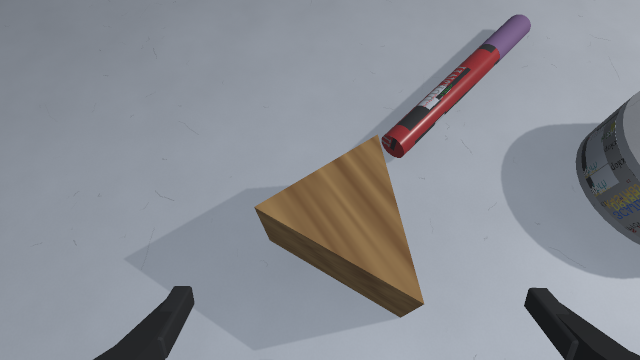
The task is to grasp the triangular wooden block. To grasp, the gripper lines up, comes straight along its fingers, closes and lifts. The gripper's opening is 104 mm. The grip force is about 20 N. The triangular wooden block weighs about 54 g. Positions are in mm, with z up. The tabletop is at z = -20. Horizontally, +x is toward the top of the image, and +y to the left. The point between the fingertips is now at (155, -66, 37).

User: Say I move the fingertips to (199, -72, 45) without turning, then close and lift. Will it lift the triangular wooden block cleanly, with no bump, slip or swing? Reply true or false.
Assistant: false

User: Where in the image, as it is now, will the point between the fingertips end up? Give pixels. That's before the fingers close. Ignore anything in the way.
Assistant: (371, 161)

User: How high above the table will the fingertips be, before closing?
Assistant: 65 mm
